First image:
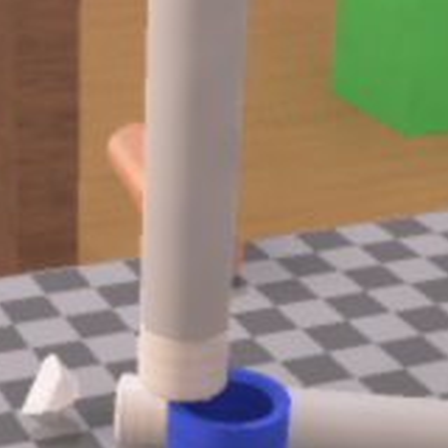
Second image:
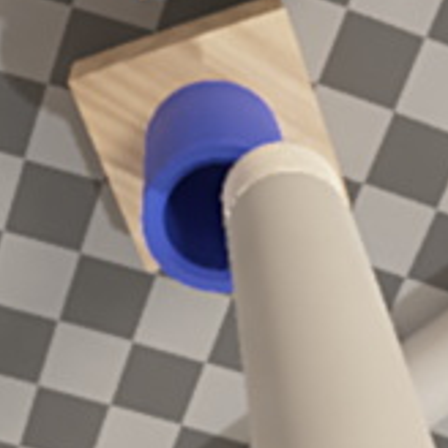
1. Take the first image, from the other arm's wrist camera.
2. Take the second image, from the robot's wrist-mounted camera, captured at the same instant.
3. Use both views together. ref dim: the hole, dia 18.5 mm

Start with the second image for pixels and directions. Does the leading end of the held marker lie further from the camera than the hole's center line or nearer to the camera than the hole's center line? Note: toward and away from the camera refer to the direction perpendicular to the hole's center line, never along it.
Nearer

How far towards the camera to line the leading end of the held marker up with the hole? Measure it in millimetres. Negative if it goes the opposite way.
-2.9

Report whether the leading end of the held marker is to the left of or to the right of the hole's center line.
Right

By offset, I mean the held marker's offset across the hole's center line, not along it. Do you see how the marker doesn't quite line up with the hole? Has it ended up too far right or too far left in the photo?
It's ended up too far right.

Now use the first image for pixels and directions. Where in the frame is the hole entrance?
(228, 396)

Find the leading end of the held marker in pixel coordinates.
(182, 382)

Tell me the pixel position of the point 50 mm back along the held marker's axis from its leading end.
(191, 154)

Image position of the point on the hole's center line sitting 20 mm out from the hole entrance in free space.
(233, 308)

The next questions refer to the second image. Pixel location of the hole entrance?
(222, 220)

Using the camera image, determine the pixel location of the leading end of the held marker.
(281, 195)

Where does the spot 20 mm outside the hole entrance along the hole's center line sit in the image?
(227, 270)

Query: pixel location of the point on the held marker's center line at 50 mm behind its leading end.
(316, 338)

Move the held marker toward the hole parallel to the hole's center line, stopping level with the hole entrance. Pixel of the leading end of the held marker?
(281, 193)

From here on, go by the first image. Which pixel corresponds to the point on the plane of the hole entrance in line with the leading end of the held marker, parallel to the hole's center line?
(181, 386)
